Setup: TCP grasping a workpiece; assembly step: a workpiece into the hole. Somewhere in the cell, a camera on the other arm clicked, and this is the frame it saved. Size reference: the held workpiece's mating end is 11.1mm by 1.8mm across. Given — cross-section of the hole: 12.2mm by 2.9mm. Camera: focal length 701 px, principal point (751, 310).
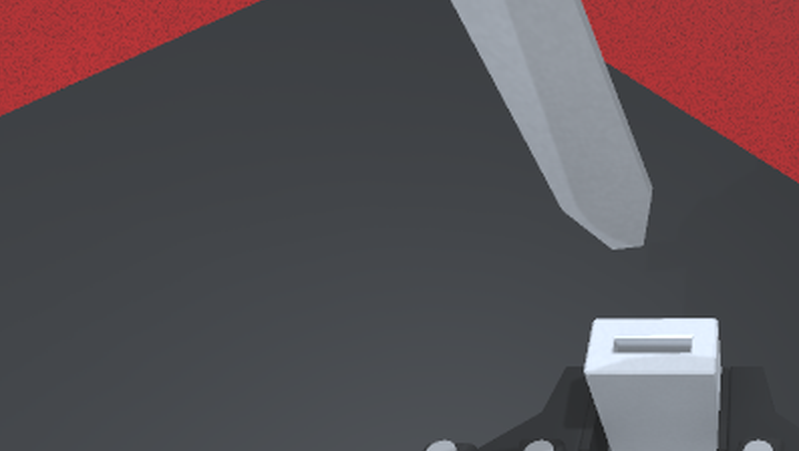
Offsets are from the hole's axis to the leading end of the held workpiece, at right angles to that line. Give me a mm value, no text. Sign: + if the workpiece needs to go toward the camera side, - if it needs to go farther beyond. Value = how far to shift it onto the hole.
-2
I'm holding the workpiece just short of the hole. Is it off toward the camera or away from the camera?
It's off toward the camera.
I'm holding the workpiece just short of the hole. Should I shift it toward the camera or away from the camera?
I should shift it away from the camera.
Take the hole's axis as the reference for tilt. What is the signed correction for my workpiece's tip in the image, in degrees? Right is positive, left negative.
-9°
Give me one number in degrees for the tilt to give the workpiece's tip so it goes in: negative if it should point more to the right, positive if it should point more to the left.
+9°
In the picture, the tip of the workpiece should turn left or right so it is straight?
left
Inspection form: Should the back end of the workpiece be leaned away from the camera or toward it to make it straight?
The back end should be leaned 3° toward the camera.
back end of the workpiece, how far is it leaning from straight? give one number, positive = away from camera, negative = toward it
+3°
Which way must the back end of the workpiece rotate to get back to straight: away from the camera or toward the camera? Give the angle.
Toward the camera, 3°
